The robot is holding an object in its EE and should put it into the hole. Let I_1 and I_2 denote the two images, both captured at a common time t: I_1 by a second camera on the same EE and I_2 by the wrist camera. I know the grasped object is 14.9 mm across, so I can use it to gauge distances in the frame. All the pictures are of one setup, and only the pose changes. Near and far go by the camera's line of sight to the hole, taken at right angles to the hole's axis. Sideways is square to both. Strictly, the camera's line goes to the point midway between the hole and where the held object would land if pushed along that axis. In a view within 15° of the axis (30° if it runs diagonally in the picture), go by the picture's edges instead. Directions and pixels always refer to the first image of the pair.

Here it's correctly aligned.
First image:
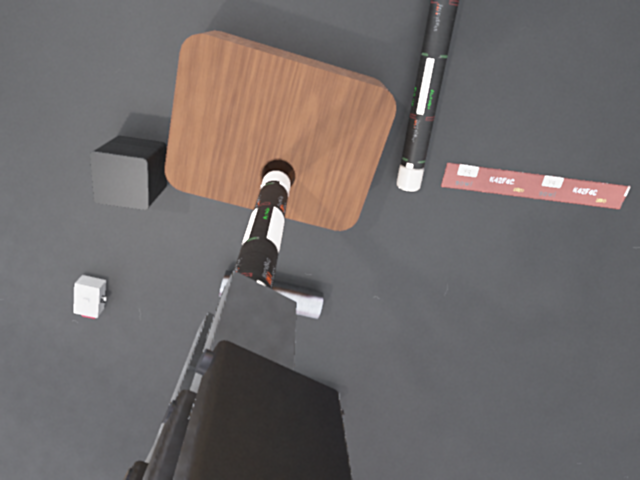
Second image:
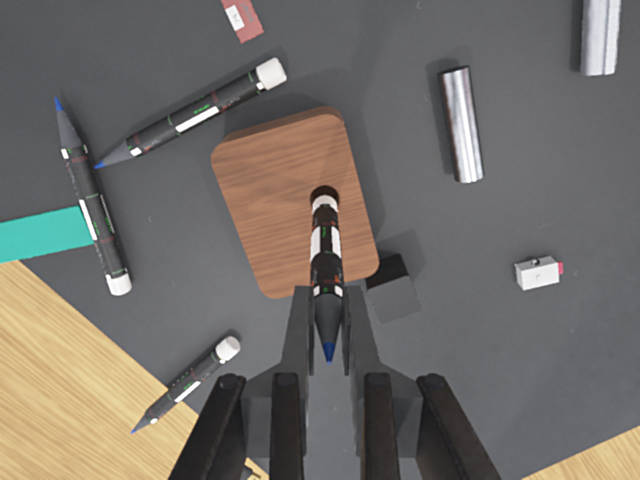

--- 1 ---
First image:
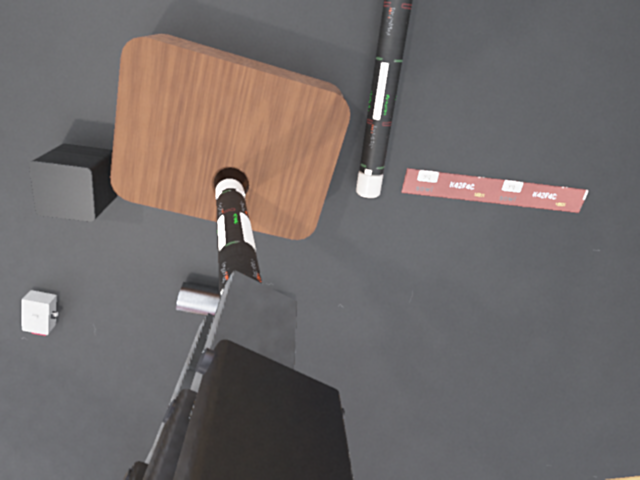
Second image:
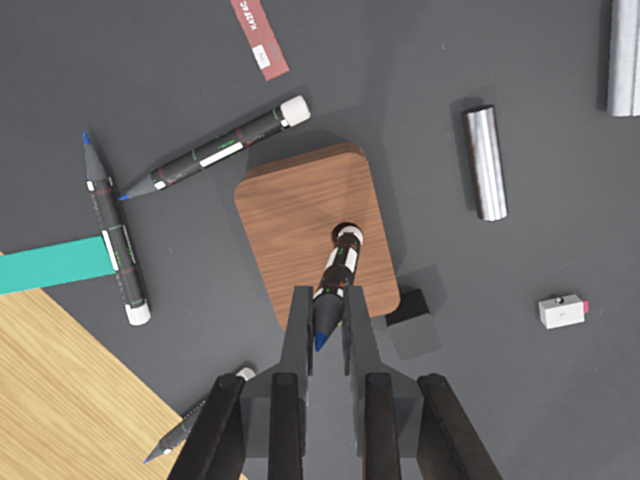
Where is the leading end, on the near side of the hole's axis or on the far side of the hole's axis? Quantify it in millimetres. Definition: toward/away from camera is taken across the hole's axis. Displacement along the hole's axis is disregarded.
2.7 mm to the far side
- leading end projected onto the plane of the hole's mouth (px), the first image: (230,189)
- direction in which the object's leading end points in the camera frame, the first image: [-0.22, -0.42, 0.88]

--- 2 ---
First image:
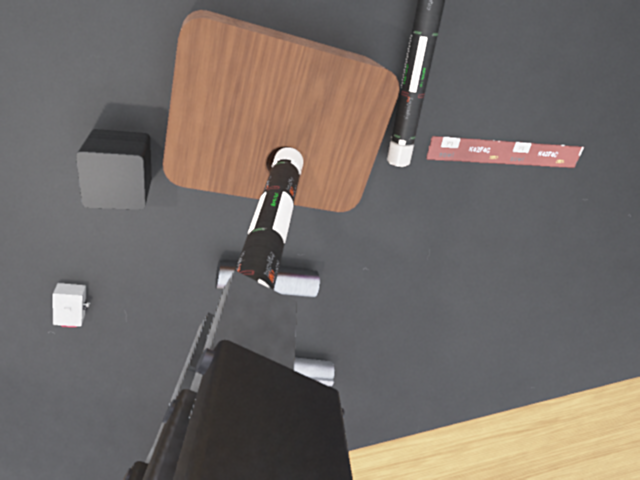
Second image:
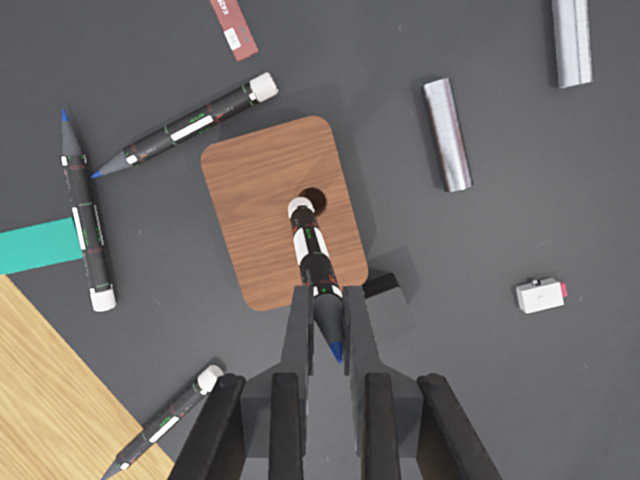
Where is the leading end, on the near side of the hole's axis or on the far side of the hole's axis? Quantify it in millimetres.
5.9 mm to the near side
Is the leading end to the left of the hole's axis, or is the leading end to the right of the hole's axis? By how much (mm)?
3.5 mm right
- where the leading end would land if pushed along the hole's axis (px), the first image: (285,152)
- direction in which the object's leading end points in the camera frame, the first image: [0.06, -0.56, 0.83]

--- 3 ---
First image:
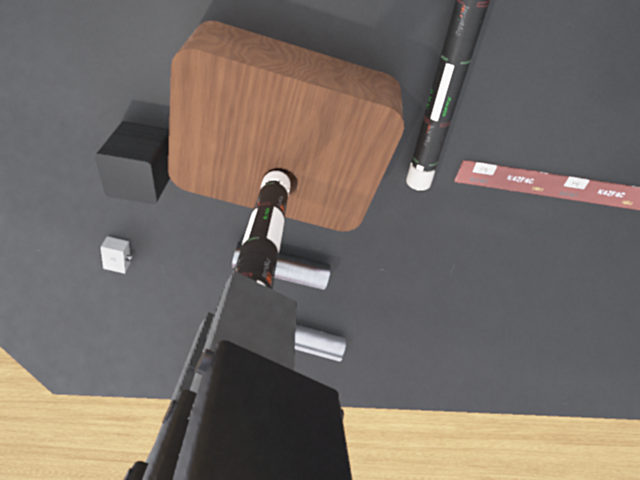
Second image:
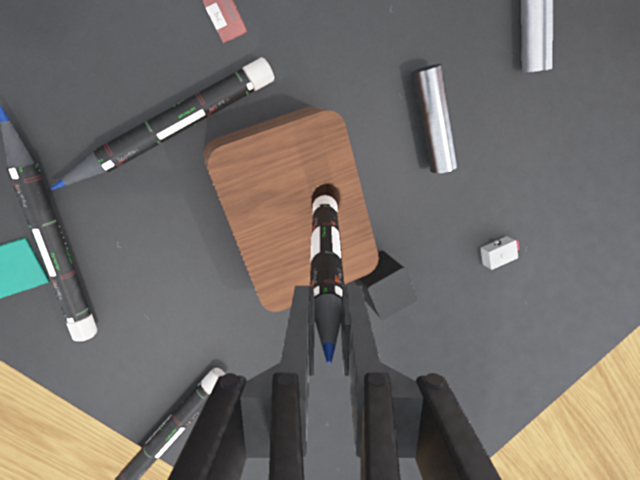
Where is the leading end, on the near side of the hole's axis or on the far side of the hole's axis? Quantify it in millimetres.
3.8 mm to the near side
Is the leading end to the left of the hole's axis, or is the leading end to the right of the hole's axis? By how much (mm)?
2.1 mm left
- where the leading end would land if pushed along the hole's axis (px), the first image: (278,176)
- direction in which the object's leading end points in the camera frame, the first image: [0.00, -0.46, 0.89]

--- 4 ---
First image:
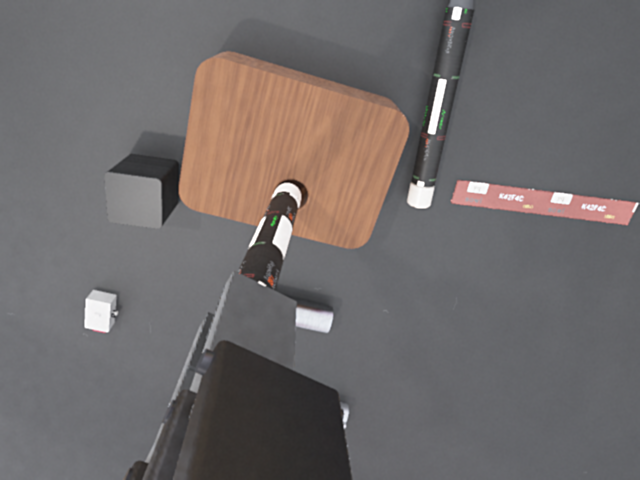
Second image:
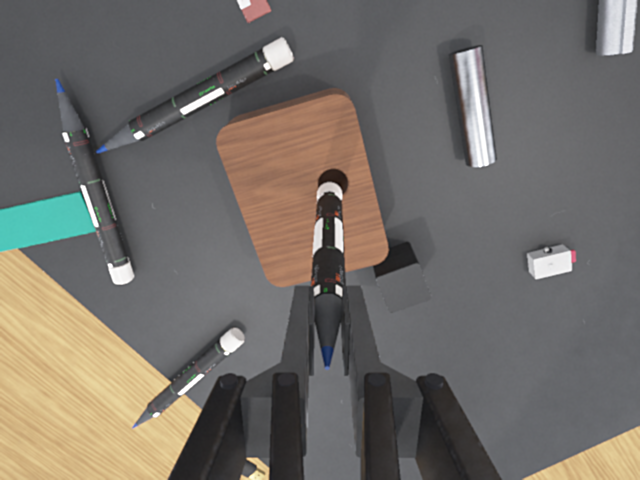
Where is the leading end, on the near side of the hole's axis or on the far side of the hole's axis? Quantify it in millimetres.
3.4 mm to the near side
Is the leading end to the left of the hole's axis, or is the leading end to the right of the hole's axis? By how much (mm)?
2.0 mm left
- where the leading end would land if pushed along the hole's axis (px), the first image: (288,189)
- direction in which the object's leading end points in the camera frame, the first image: [0.05, -0.41, 0.91]

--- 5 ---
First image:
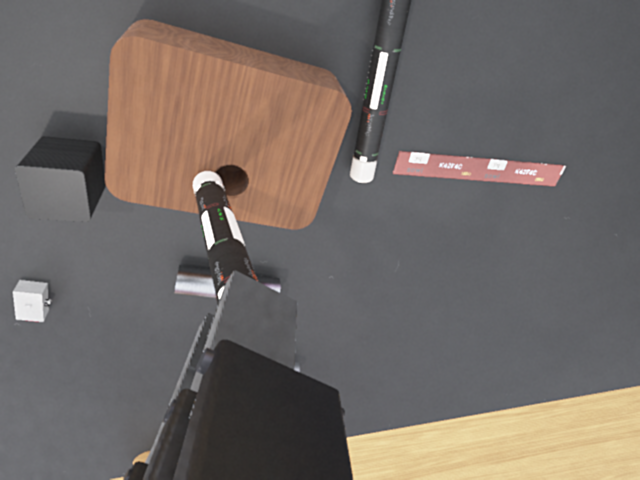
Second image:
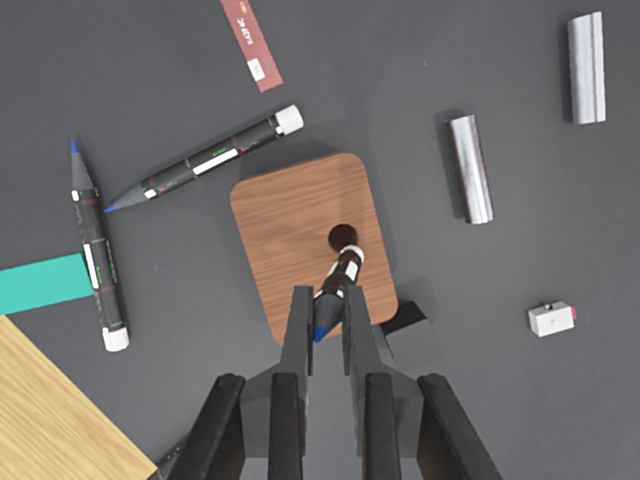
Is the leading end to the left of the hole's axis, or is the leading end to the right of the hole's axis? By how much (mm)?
12.3 mm left
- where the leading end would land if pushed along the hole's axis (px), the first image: (207,180)
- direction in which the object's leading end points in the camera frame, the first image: [-0.31, -0.45, 0.84]
